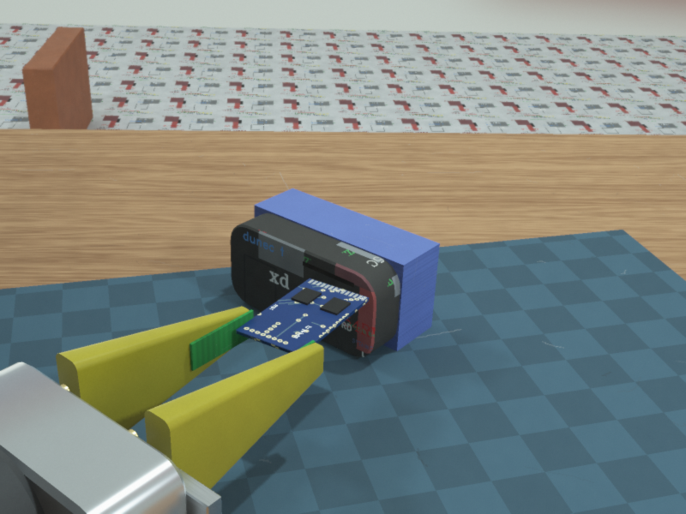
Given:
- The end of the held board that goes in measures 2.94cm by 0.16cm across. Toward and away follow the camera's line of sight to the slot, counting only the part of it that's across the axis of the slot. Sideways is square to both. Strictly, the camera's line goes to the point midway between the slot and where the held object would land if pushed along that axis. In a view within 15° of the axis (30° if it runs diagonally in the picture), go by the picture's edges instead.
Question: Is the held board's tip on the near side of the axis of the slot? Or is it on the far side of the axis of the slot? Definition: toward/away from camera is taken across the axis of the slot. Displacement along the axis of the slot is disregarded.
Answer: Near side
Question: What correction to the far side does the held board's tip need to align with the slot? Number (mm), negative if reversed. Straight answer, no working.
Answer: 14.7
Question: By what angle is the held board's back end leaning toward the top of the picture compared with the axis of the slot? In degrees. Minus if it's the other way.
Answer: -4
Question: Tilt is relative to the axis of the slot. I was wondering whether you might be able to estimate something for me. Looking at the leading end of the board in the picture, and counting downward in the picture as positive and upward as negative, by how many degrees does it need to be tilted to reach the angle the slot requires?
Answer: +4°
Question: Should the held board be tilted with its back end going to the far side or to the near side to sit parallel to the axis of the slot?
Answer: Far side
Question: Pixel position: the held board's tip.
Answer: (338, 289)
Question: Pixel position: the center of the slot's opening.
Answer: (327, 274)
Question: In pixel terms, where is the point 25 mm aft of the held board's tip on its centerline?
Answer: (308, 312)
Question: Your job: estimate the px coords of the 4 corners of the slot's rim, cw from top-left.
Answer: (302, 261), (354, 283), (353, 287), (302, 265)
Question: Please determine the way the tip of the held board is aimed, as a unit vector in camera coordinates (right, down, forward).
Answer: [0.50, -0.35, 0.79]
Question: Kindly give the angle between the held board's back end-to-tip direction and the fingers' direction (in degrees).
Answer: 9°
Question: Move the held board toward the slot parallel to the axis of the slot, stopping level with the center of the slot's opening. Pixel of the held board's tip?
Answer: (356, 278)
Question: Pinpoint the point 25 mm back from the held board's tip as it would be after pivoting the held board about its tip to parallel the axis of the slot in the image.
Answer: (300, 312)
